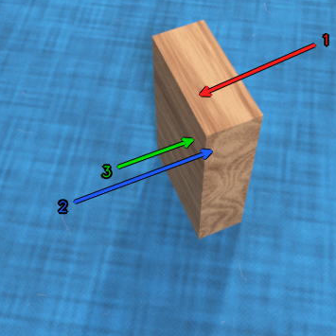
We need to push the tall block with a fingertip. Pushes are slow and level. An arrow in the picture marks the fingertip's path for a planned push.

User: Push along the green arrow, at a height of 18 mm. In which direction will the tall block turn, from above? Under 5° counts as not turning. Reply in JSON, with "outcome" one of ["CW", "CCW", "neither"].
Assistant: {"outcome": "CW"}
